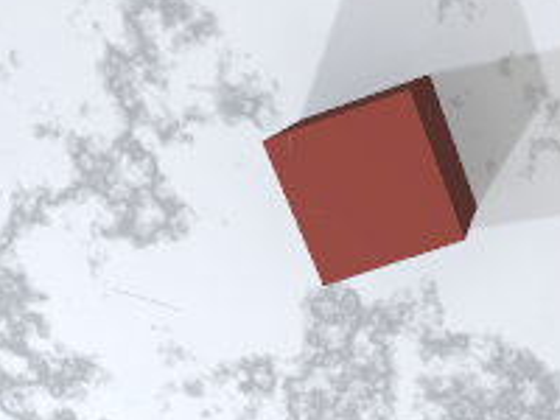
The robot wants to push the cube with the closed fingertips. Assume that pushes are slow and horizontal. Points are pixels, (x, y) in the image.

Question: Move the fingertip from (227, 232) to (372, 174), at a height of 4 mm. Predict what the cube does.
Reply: It slides along with almost no turn.
